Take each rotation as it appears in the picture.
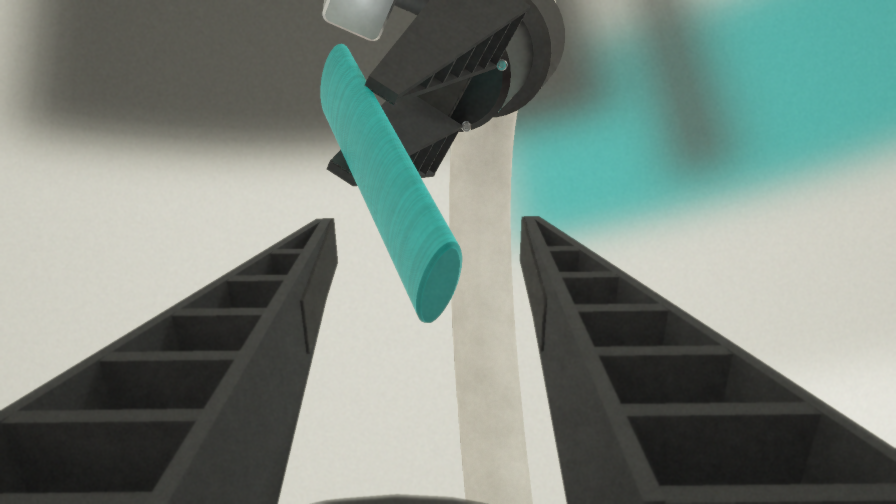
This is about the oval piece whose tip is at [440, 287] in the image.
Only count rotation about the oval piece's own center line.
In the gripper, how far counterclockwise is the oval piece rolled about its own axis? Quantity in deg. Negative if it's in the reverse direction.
16

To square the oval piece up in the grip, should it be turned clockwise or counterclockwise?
clockwise
